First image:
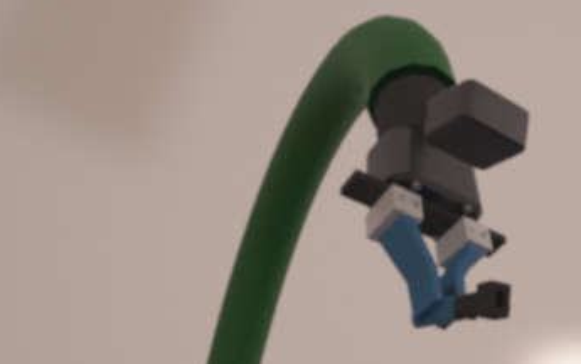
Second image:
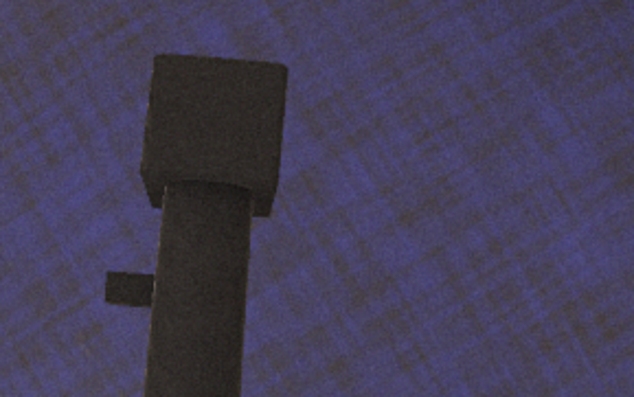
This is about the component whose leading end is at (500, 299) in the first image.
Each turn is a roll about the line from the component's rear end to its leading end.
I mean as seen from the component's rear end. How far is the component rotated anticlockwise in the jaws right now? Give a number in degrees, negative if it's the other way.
-7
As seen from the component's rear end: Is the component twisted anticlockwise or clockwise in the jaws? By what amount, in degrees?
7 deg clockwise
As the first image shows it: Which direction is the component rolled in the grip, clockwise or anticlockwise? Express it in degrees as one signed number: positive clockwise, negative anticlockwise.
-7
